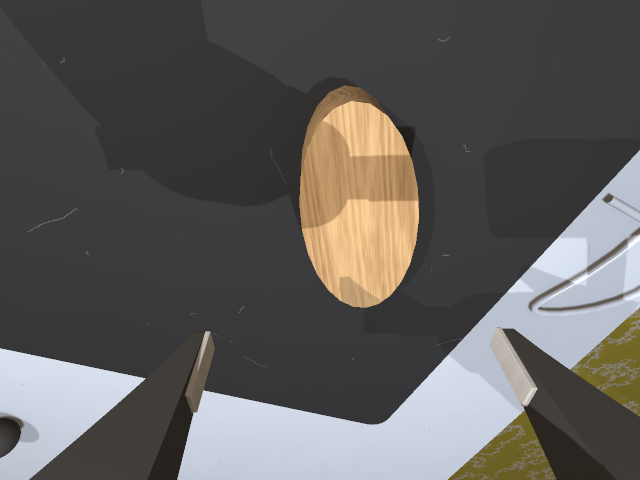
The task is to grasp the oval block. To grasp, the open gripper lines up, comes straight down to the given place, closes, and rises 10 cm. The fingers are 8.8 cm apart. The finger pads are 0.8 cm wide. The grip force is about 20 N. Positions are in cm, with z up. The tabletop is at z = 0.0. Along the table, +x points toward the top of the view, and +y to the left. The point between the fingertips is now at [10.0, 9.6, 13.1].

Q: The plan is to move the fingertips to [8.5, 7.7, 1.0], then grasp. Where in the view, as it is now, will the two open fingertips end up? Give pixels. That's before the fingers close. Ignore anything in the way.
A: [292, 201] and [432, 200]

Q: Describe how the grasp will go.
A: It's held firmly, and lifts cleanly.

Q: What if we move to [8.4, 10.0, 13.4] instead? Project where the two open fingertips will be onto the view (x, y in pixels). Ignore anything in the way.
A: [205, 380] and [471, 376]

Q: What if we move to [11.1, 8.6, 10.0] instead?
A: [256, 253] and [492, 251]

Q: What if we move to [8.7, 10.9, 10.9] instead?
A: [197, 317] and [425, 314]

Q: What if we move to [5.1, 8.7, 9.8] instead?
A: [266, 353] and [453, 351]

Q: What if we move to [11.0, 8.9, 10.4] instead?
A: [246, 259] and [488, 257]

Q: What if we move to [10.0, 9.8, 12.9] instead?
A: [208, 336] and [484, 332]
